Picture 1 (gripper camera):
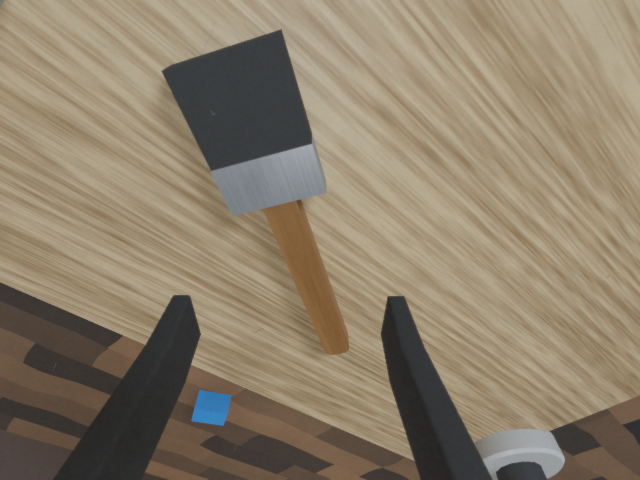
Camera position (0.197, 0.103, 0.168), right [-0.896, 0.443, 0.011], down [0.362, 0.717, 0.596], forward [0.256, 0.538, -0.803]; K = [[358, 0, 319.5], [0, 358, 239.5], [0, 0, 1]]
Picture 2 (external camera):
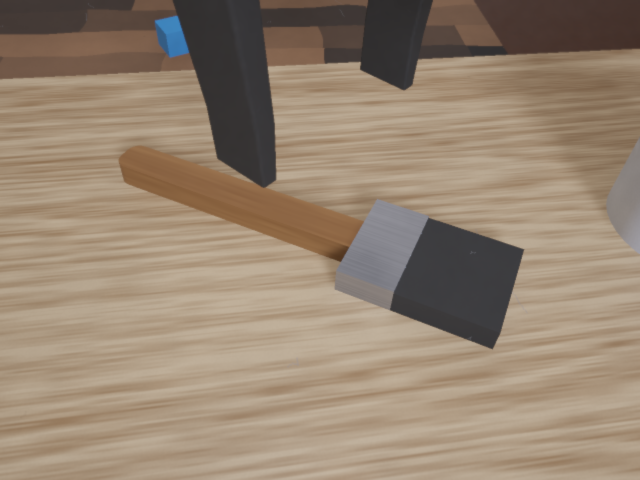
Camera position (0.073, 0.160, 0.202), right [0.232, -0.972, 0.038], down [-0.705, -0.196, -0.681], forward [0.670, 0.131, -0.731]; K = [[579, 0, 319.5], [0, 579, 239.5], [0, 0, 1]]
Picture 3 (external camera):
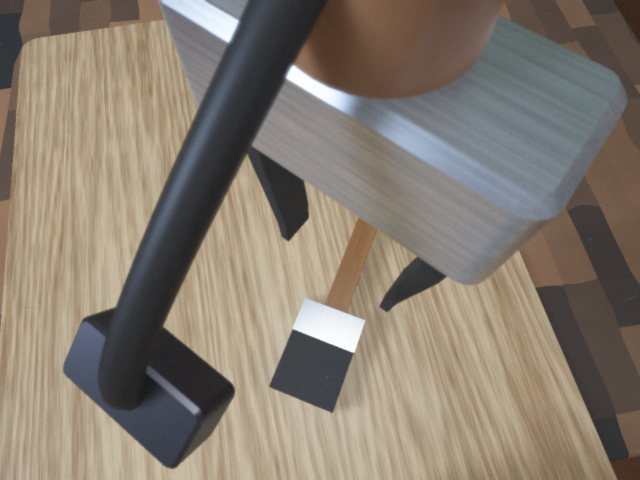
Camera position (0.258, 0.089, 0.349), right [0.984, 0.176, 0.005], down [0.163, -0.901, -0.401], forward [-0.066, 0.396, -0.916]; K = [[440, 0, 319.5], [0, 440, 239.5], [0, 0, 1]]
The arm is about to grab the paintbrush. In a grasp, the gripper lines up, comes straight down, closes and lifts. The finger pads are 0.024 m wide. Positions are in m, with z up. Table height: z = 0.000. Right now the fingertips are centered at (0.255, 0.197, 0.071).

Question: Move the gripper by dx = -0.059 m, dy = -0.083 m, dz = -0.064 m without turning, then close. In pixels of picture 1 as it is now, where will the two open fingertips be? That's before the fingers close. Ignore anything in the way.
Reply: (229, 3) and (428, 7)

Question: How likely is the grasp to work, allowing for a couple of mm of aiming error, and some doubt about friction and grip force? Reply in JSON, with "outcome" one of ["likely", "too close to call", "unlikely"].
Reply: {"outcome": "unlikely"}

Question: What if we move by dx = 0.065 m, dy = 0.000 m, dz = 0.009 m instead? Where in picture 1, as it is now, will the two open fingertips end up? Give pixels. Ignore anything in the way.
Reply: (67, 379) and (244, 378)

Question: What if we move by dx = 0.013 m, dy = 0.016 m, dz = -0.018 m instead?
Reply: (205, 316) and (364, 317)
